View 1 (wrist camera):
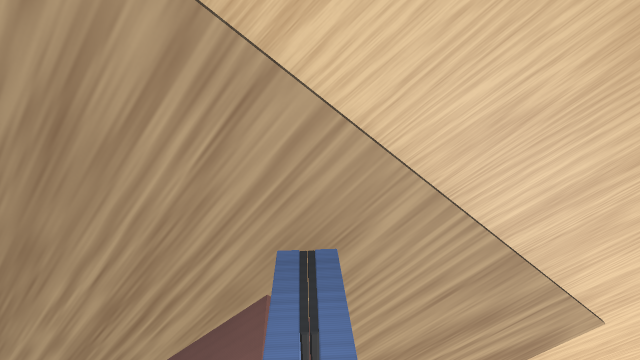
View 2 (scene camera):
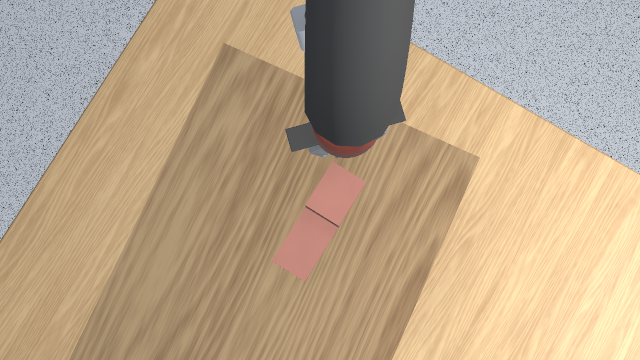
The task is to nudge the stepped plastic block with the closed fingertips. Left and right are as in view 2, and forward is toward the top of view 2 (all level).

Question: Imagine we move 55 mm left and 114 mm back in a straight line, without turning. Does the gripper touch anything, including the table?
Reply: Yes.
